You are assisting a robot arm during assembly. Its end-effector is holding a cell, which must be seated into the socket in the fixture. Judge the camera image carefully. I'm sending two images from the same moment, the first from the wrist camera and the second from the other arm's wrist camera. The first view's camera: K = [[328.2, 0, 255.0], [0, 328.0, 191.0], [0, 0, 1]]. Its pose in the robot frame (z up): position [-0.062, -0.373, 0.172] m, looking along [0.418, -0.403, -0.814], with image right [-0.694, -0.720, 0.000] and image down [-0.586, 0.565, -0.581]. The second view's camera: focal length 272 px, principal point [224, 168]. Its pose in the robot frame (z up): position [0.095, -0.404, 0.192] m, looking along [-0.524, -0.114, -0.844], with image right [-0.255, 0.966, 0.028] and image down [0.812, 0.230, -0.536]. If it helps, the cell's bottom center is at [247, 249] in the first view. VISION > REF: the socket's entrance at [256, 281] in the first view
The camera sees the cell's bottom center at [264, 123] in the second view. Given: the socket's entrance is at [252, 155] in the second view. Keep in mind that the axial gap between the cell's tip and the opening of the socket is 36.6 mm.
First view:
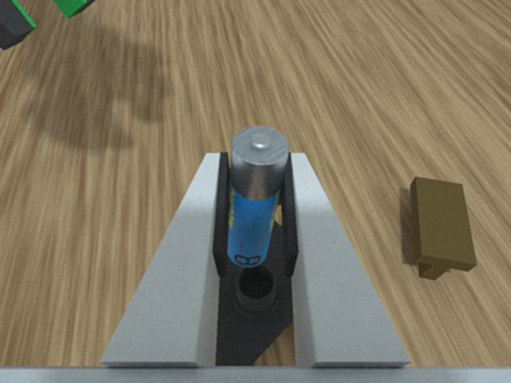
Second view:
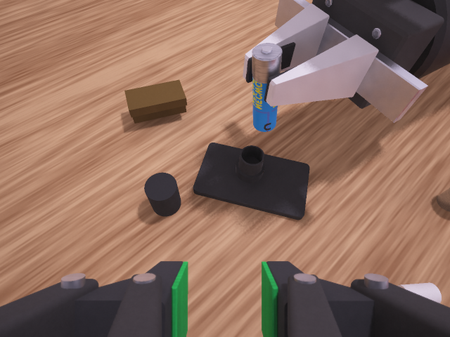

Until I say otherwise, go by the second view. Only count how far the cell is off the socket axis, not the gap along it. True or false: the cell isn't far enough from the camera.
True
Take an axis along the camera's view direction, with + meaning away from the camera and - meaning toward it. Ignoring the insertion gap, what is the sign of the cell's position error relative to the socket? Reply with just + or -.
-
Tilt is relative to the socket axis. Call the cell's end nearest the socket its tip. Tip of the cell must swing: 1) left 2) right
1
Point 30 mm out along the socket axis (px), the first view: [256, 252]
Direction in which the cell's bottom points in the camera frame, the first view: [-0.08, 0.65, 0.75]
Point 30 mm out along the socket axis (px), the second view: [257, 128]
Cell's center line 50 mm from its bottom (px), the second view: [267, 51]
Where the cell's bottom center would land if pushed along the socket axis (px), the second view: [257, 157]
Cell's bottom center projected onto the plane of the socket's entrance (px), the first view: [248, 285]
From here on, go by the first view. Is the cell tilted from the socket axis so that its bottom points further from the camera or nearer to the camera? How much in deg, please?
Nearer, 5°
